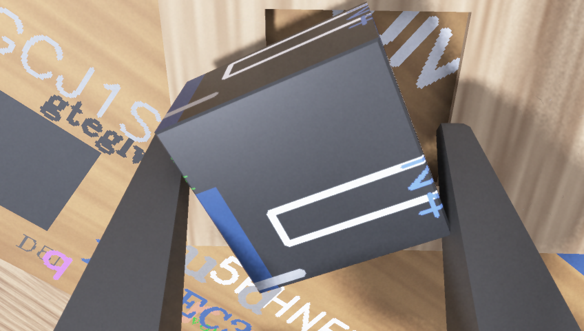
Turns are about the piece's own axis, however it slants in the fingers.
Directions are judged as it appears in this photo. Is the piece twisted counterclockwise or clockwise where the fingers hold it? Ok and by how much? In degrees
25 degrees counterclockwise

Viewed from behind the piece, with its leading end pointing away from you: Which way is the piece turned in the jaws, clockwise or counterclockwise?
Counterclockwise
